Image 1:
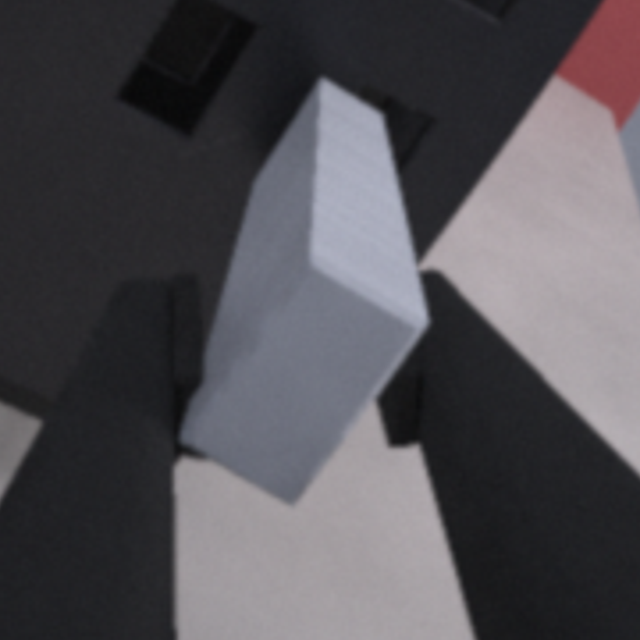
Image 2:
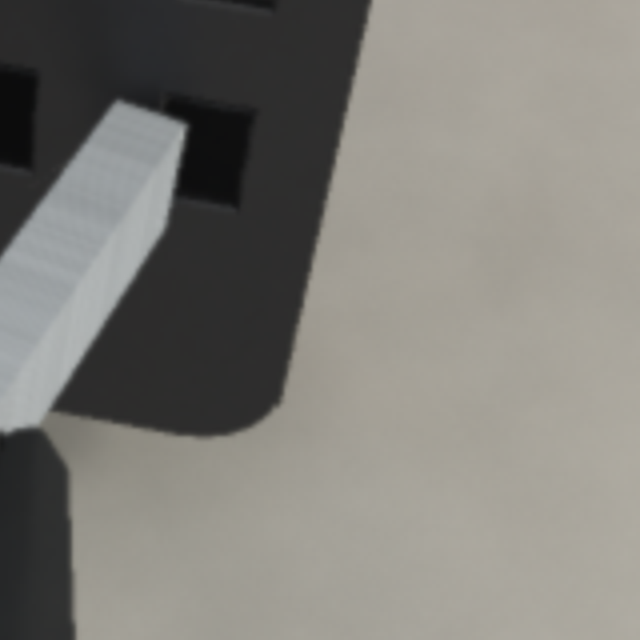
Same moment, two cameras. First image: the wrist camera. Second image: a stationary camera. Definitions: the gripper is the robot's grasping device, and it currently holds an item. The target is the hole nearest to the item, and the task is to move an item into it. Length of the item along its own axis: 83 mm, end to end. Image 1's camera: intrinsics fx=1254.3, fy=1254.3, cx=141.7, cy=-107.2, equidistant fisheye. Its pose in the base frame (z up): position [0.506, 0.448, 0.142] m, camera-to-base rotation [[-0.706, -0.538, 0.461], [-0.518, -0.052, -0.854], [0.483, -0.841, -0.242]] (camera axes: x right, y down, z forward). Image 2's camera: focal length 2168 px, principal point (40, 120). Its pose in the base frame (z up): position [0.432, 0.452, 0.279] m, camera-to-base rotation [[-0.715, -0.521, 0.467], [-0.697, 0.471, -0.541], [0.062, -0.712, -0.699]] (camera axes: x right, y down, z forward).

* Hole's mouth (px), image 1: (363, 157)
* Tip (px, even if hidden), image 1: (318, 147)
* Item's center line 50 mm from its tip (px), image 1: (311, 252)
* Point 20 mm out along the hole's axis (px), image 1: (382, 232)
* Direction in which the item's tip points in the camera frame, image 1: [0.15, 0.01, 0.99]
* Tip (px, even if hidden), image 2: (142, 162)
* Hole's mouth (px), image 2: (201, 154)
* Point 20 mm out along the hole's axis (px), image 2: (178, 270)
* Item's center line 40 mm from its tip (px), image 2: (16, 345)
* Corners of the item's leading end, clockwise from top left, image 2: (122, 103), (182, 124), (162, 220), (104, 199)
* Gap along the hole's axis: 2.7 mm
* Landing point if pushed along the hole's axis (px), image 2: (146, 147)
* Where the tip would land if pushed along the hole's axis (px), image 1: (316, 138)
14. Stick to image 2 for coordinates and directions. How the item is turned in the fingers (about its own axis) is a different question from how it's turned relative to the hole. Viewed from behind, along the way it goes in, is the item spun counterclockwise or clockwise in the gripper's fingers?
clockwise
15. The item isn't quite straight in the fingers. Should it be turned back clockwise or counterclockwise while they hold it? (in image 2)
It should be turned back counterclockwise, 32.5 degrees.
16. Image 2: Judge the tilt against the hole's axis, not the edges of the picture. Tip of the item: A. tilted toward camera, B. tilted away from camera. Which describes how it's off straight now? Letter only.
B
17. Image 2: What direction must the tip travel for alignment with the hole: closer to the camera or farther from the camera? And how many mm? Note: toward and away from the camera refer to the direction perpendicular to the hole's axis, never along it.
Closer, 0.9 mm
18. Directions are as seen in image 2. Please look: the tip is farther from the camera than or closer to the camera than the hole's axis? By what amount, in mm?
Farther, 0.9 mm
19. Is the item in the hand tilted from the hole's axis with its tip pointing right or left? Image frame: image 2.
Right
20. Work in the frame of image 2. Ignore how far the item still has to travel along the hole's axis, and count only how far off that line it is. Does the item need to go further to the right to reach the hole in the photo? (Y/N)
Y
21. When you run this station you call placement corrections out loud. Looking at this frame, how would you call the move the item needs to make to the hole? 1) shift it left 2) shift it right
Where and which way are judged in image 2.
2
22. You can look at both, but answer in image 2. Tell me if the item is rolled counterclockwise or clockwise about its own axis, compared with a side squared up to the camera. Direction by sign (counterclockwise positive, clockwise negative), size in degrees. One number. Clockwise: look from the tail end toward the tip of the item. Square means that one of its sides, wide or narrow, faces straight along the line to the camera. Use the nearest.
18.8
